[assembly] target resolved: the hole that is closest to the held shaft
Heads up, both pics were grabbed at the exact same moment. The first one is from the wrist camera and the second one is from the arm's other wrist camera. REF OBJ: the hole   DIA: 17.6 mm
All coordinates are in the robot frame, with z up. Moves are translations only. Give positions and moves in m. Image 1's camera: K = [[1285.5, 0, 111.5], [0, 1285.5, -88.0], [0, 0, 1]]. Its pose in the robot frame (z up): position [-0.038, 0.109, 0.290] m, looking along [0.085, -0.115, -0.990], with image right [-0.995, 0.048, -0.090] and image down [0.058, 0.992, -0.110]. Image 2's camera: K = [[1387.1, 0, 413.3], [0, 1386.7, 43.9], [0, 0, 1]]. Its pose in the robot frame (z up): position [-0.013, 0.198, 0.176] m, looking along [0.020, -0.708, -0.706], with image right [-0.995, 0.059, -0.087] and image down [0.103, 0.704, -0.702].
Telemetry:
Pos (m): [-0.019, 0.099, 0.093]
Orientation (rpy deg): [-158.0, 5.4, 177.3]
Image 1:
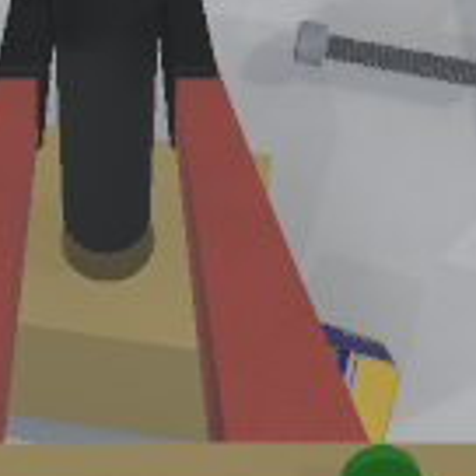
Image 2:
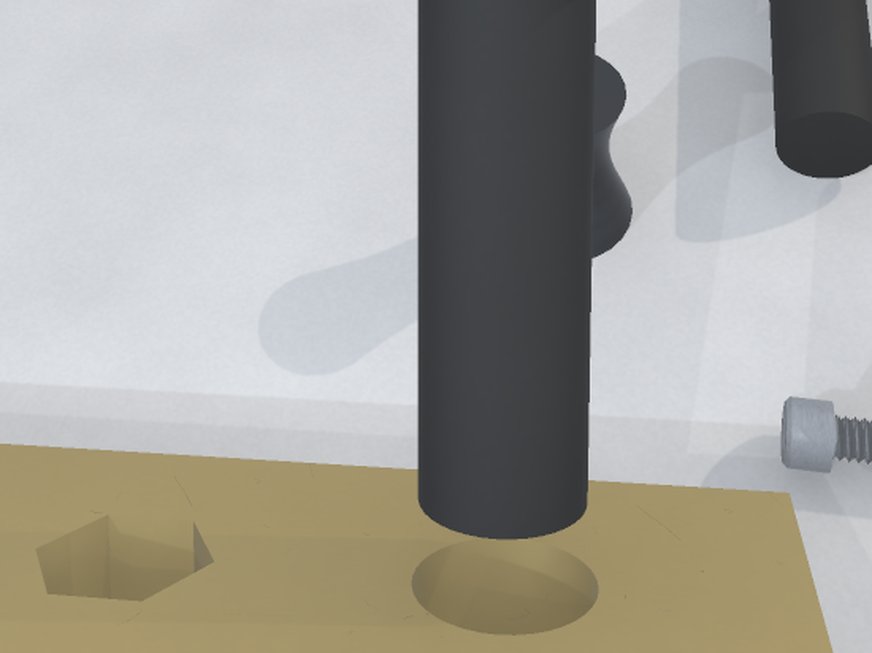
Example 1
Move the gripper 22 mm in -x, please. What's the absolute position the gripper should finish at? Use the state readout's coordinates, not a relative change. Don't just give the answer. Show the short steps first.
Now at [-0.019, 0.099, 0.093]
Move by [-0.022, 0.000, 0.000]
x: -0.019 - 0.022 = -0.041
y: 0.099 + 0.000 = 0.099
z: 0.093 + 0.000 = 0.093
=> [-0.041, 0.099, 0.093]

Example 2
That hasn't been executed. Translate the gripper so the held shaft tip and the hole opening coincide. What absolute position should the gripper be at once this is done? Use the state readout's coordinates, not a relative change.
[-0.018, 0.104, 0.087]
